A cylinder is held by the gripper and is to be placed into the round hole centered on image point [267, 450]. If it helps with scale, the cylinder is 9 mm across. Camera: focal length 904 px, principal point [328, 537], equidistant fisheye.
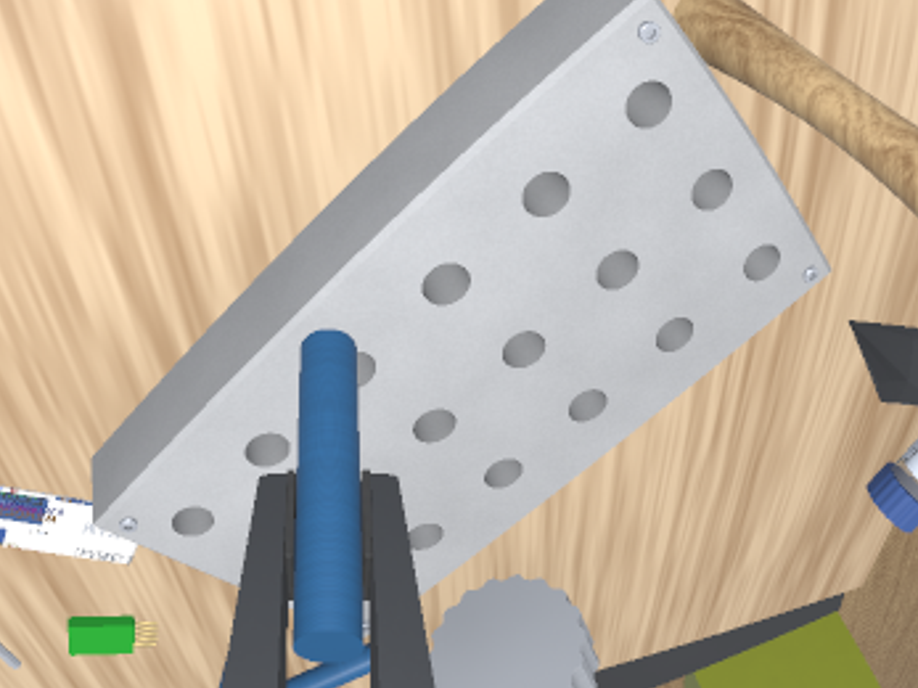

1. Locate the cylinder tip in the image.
[328, 349]
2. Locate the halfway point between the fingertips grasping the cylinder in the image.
[328, 494]
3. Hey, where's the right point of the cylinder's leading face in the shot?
[356, 346]
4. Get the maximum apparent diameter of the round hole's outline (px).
46
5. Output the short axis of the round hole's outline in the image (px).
33
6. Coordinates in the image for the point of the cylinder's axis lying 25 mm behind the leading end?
[328, 473]
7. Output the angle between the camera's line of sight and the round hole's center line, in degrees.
43.6
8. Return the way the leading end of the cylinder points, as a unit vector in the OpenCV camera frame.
[0.00, -0.83, 0.56]
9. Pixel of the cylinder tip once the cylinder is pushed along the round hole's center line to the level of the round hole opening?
[306, 283]
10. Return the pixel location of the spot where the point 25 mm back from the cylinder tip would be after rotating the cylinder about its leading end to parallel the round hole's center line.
[363, 455]
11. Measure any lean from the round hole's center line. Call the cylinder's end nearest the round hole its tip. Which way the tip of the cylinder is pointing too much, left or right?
It points too much to the right.
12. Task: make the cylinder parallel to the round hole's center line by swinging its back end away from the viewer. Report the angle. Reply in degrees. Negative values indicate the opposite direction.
-5.5
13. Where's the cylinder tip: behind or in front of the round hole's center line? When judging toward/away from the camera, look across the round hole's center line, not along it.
In front
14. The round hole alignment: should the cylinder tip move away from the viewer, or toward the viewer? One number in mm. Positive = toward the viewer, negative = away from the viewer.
-36.9
